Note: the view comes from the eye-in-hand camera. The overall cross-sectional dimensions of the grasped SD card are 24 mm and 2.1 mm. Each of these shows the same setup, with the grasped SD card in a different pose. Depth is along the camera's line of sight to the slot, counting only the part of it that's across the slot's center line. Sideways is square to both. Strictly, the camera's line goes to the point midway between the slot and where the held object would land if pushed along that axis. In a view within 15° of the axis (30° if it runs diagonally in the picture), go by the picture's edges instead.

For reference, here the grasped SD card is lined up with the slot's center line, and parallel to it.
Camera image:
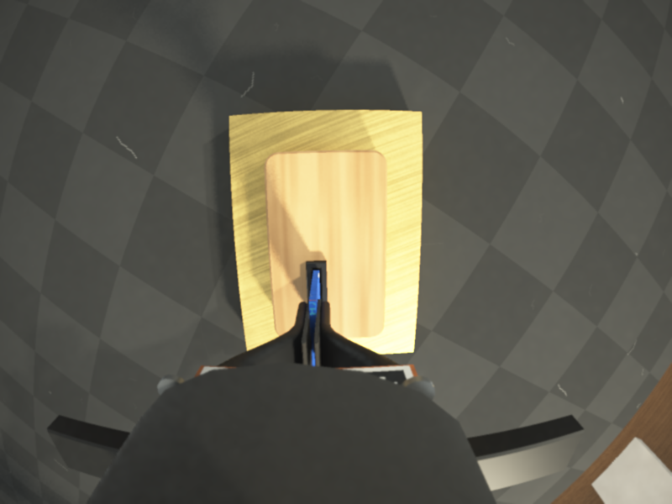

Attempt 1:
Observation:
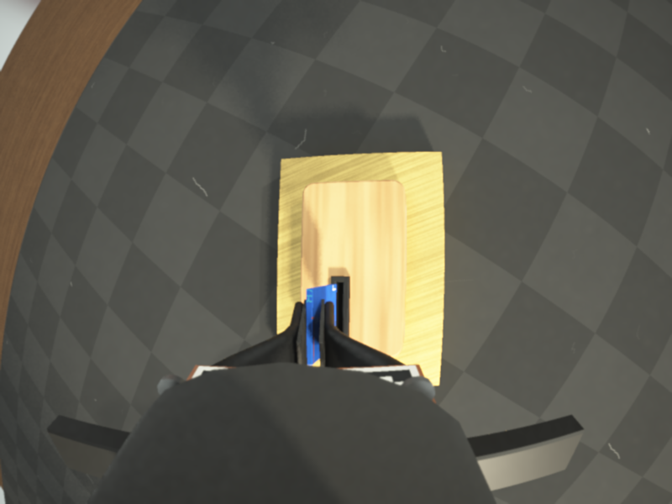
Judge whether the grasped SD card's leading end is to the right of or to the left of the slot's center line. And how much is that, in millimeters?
0 mm
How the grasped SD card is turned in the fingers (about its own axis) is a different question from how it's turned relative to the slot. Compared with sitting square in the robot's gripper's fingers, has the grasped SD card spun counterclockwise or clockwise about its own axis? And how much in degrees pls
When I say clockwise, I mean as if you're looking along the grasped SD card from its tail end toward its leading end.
clockwise, 2°
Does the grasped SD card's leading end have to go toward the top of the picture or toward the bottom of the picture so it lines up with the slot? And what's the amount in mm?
0 mm
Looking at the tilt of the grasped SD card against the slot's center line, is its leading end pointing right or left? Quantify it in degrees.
0°
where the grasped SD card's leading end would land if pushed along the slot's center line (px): [339, 310]

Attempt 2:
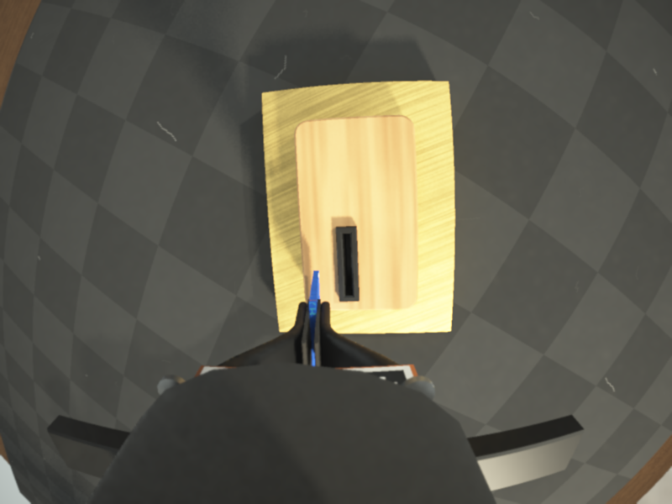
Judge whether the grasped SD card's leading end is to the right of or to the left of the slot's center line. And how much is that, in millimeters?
left, 5 mm
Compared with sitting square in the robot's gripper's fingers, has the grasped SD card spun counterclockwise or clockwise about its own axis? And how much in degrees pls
0°
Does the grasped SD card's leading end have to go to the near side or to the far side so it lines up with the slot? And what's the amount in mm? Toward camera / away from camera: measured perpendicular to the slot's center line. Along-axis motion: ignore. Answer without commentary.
near side, 17 mm
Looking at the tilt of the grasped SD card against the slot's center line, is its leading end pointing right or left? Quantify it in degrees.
left, 8°
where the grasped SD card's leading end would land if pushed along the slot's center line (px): [318, 297]
